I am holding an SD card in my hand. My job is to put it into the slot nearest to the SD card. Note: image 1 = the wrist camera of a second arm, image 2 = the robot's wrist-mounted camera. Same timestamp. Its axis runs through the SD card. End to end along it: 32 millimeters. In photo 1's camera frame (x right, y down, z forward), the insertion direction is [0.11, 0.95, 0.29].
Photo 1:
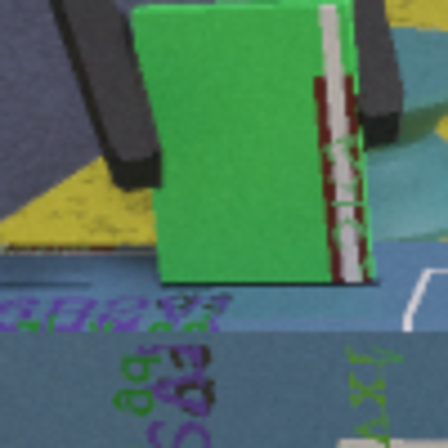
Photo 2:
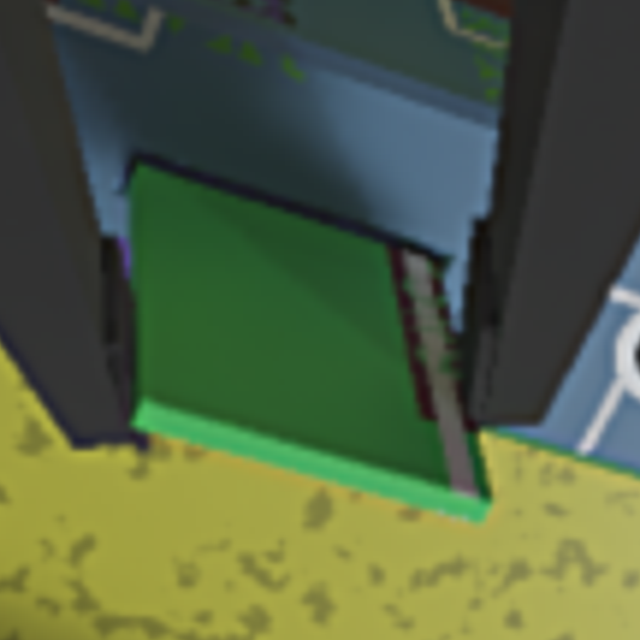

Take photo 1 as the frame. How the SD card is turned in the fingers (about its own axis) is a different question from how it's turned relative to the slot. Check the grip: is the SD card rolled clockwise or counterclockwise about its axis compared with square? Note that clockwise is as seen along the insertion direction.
Clockwise
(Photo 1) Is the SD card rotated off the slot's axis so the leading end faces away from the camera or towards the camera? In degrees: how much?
0.0°
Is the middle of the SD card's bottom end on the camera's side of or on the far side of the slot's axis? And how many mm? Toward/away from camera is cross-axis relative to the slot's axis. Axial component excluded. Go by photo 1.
0.0 mm
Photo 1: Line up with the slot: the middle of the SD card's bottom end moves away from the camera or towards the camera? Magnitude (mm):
0.0 mm
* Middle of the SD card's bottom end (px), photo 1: (267, 279)
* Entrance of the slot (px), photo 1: (267, 280)
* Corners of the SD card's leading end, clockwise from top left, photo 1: (165, 276), (374, 275), (371, 282), (161, 283)
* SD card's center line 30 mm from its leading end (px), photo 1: (241, 22)
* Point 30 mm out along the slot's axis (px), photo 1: (241, 23)
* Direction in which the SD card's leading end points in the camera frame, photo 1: [0.11, 0.95, 0.29]
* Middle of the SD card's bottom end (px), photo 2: (287, 225)
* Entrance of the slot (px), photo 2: (287, 224)
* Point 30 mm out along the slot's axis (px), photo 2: (314, 446)
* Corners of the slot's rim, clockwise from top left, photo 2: (133, 154), (445, 257), (431, 289), (122, 188)
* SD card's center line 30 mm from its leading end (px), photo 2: (315, 448)
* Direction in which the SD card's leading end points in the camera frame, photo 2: [-0.12, -0.65, 0.75]
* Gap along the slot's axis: 0.2 mm
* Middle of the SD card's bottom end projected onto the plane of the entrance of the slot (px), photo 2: (287, 224)
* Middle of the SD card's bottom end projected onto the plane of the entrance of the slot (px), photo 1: (267, 281)
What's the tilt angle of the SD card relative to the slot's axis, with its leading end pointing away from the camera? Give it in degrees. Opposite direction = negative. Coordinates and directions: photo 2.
0.0
